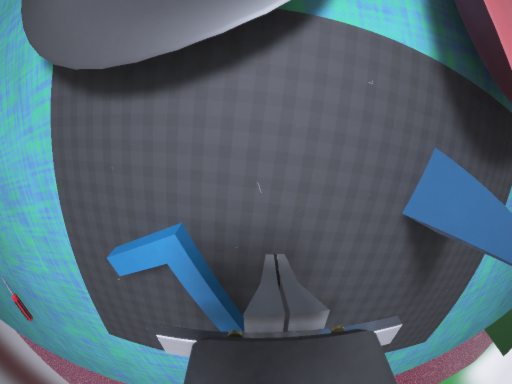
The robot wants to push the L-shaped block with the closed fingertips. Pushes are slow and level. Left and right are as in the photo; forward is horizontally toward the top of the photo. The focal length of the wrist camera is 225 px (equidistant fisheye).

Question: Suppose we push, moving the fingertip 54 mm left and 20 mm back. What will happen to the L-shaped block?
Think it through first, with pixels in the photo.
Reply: The push goes from (274, 257) to (187, 280).
In the photo, it goes mostly left.
The center of mass is at (184, 280).
The push's line passes through the center of mass.
Pushing left, through the center of mass, slides it with almost no turn.
Answer: It slides along with almost no turn.
